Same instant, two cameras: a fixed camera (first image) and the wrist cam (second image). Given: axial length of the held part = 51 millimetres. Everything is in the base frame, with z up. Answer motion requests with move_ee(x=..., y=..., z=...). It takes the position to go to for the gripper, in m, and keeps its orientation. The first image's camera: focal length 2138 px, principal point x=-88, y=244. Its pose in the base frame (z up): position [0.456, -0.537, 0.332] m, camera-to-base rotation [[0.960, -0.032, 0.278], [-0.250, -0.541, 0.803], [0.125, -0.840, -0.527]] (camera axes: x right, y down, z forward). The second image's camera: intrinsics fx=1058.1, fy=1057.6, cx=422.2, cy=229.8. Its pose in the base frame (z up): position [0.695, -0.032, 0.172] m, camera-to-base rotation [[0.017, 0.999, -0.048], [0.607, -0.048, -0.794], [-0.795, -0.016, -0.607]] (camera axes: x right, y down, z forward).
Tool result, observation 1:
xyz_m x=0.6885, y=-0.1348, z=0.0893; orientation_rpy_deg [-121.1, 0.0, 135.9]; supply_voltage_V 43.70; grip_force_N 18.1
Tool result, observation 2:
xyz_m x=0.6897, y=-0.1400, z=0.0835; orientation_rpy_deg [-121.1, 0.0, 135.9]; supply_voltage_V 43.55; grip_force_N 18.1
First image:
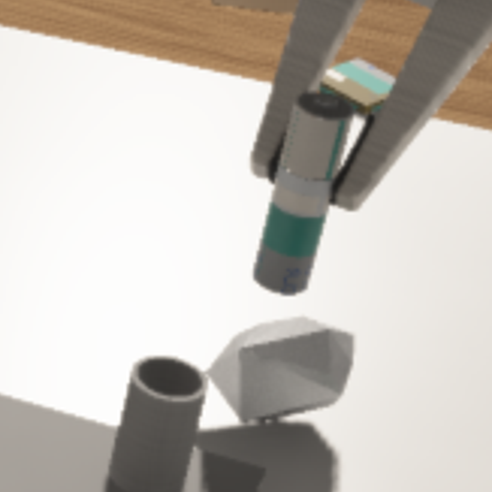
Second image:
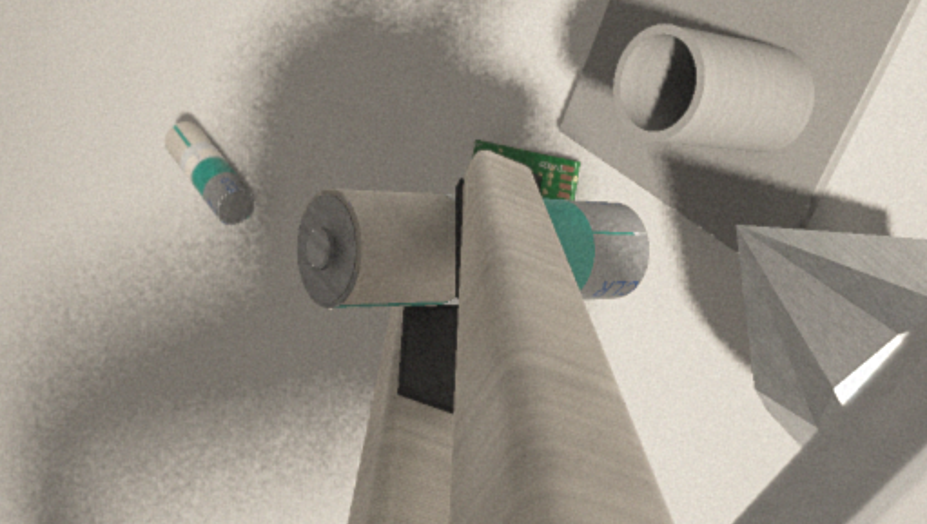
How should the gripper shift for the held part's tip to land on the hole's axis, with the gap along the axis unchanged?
move_ee(x=0.6612, y=-0.1490, z=0.0835)
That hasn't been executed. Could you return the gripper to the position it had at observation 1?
move_ee(x=0.6885, y=-0.1348, z=0.0893)
